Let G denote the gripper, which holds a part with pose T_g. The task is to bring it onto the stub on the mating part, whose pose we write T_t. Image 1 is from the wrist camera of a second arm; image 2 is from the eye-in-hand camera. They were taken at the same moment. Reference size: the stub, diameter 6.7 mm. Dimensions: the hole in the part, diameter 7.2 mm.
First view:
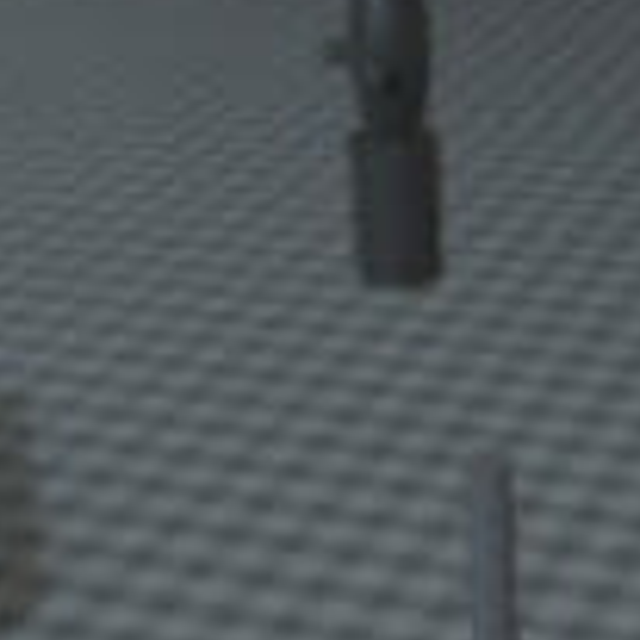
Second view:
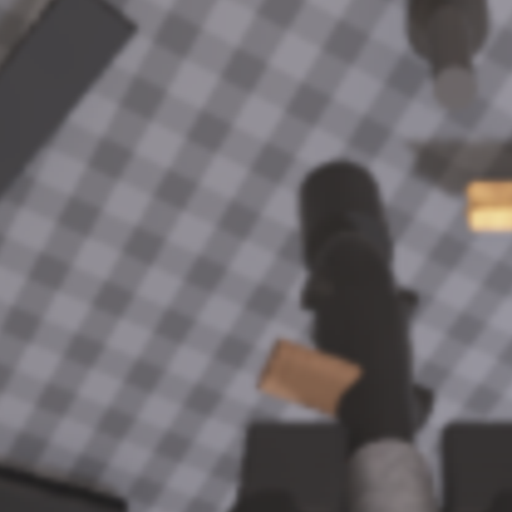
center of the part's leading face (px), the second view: (339, 199)

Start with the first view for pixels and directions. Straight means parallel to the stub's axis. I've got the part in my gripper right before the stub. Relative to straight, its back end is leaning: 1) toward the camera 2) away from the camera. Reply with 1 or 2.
1

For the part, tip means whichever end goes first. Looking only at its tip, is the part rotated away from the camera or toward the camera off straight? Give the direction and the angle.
Away from the camera, 5.5°
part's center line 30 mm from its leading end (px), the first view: (389, 39)
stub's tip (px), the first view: (487, 456)
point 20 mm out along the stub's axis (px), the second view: (459, 137)
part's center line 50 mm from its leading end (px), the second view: (368, 372)
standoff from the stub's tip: 20.6 mm
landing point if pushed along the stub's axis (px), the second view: (343, 145)
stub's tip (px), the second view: (454, 88)
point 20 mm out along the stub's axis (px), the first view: (481, 307)
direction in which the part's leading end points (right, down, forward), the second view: [-0.10, -0.54, 0.83]

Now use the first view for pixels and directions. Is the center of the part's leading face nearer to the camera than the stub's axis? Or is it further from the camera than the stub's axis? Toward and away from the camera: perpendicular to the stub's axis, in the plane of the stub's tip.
further

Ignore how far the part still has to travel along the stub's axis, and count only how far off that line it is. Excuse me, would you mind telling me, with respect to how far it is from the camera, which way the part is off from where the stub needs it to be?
Too far from the camera
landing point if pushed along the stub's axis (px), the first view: (409, 421)
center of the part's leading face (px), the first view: (399, 275)
